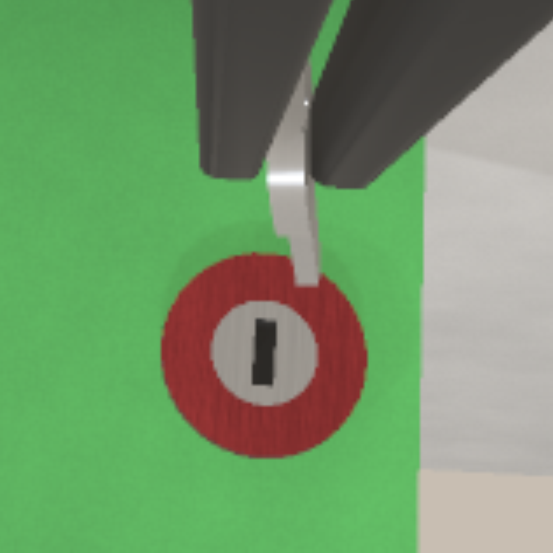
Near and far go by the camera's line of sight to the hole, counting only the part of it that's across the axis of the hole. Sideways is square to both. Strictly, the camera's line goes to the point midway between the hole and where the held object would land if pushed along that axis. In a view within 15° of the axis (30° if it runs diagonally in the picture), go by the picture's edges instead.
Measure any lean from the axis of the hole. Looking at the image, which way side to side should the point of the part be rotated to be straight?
Left
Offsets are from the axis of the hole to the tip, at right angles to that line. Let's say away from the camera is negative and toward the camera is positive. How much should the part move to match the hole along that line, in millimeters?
+4.4 mm
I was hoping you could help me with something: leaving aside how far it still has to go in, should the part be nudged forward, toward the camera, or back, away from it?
forward
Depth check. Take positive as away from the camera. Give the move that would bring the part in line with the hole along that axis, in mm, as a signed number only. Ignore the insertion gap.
-4.4
